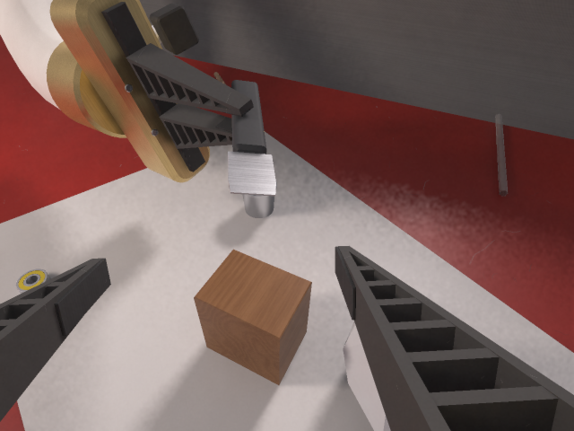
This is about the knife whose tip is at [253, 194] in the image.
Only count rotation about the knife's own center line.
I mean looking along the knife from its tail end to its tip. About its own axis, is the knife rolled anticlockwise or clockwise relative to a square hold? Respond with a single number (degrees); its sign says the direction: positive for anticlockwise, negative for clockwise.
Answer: 24
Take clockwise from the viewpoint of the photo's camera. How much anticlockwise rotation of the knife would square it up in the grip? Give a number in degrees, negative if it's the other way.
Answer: 24
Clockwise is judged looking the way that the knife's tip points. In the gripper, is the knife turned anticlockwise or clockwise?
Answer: Anticlockwise
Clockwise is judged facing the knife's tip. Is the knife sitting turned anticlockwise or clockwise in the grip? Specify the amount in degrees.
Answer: Clockwise, 24°
